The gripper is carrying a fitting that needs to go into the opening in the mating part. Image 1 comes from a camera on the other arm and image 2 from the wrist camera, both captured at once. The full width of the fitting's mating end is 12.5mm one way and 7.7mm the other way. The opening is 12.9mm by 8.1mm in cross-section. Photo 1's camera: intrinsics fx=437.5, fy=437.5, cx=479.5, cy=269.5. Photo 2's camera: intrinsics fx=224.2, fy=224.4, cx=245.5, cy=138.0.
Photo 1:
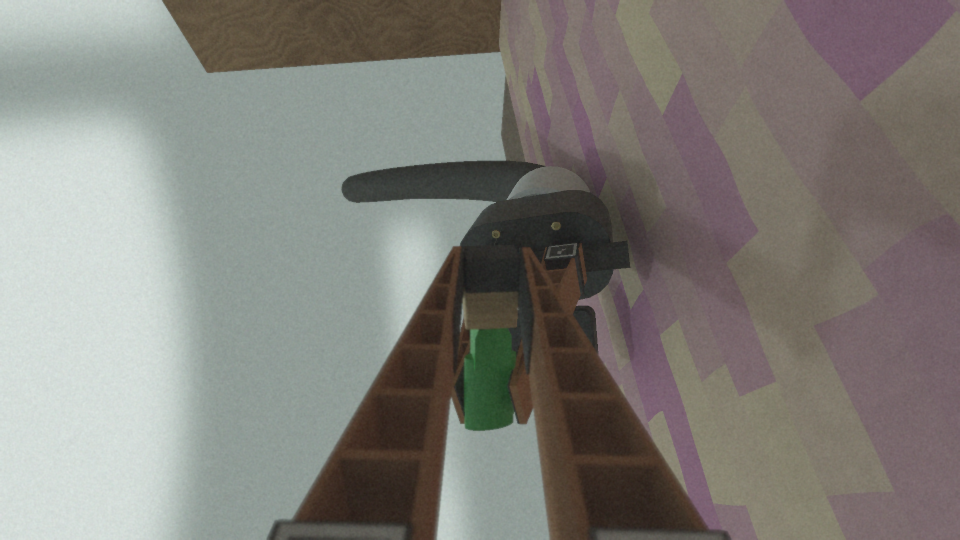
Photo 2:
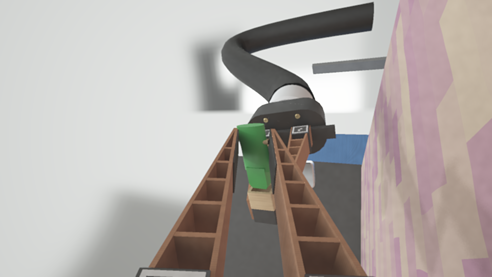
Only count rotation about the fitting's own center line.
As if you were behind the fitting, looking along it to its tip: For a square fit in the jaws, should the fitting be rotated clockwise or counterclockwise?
counterclockwise

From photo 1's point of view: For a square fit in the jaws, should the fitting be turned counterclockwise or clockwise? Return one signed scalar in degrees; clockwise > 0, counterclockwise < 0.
+28
